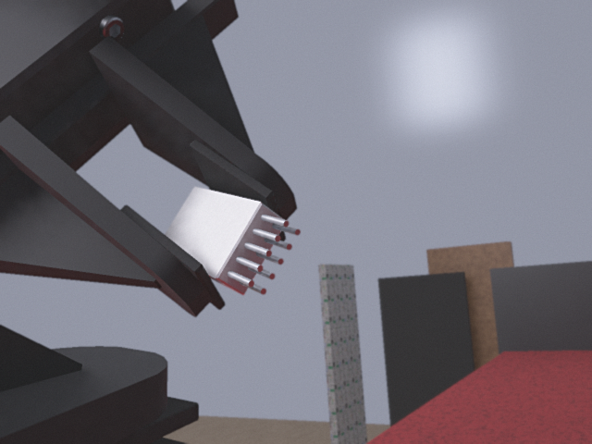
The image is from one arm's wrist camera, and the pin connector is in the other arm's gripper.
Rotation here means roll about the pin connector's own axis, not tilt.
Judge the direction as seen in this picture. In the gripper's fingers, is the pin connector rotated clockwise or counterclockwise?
counterclockwise

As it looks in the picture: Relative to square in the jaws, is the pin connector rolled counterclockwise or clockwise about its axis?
counterclockwise

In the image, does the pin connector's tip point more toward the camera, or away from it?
toward
